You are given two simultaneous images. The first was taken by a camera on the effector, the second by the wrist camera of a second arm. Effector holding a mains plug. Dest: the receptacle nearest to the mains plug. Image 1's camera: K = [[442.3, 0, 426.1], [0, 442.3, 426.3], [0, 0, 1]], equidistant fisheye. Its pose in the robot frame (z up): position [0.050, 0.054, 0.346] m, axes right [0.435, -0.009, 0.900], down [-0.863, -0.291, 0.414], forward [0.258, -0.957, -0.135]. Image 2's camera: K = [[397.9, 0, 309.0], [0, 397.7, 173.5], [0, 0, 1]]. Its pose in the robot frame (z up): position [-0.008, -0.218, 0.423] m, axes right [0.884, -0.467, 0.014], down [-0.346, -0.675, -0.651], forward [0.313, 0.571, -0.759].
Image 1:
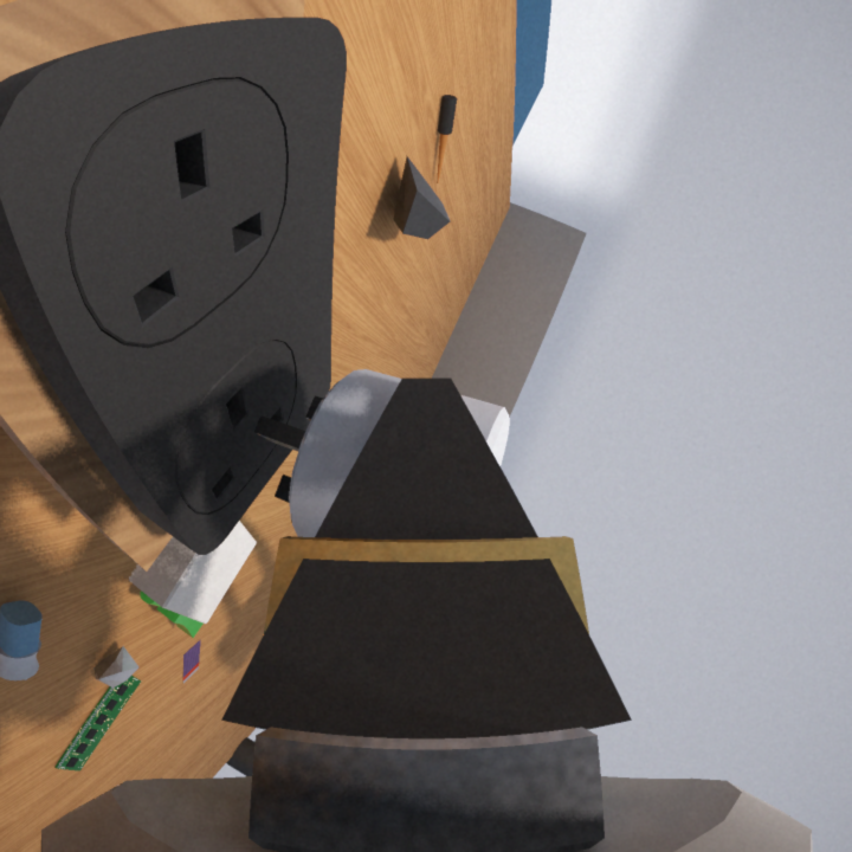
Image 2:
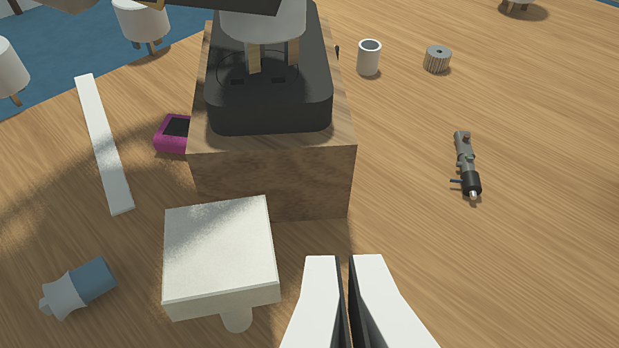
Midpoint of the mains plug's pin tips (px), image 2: (264, 61)
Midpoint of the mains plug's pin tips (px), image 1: (279, 437)
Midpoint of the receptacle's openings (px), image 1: (243, 429)
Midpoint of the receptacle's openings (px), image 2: (257, 70)
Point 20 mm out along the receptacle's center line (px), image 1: (312, 466)
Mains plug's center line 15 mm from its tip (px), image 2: (263, 33)

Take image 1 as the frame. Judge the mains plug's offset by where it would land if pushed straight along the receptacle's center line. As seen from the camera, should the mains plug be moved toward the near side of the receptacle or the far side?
near
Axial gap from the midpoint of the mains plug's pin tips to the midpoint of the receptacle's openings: 7.3 mm
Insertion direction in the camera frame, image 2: [-0.01, 0.65, 0.76]
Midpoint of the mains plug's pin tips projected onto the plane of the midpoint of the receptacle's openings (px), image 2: (265, 73)

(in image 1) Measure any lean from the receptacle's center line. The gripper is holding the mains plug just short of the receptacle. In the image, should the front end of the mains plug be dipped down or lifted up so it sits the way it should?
up

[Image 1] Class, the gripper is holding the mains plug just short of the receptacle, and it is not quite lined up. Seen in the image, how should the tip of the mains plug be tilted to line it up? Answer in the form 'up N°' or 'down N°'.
up 6°

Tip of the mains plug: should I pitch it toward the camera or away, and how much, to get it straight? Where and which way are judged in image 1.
Toward, 8°

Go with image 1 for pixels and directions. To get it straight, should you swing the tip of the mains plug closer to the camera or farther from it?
closer
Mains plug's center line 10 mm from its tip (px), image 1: (313, 449)

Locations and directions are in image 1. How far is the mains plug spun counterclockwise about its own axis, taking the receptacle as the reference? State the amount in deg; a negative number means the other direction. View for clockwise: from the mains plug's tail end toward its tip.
26

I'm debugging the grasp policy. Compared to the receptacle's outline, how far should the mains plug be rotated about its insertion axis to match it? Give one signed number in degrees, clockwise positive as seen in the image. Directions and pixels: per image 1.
26°
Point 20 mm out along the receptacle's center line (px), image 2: (254, 36)
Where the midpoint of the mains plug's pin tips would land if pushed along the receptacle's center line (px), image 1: (256, 424)
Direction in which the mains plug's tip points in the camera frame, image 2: [-0.03, 0.77, 0.63]
